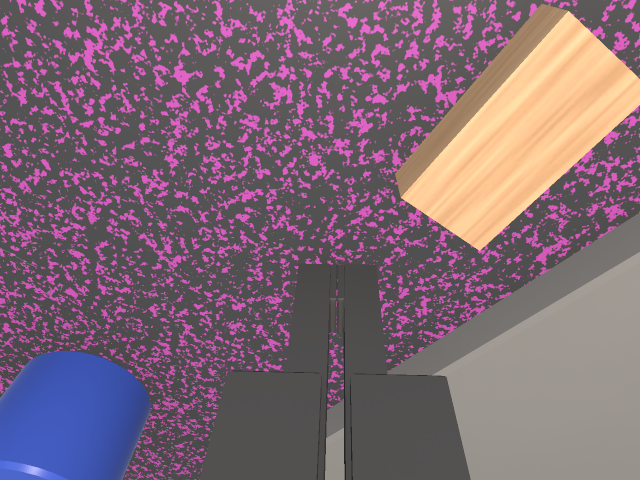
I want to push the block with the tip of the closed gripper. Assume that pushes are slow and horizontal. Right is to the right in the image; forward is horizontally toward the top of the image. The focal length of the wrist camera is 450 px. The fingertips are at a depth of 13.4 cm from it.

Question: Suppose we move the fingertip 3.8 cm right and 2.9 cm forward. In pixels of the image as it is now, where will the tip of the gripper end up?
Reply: (486, 195)

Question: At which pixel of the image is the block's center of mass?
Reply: (508, 138)

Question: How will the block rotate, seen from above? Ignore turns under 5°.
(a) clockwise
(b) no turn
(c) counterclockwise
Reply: c
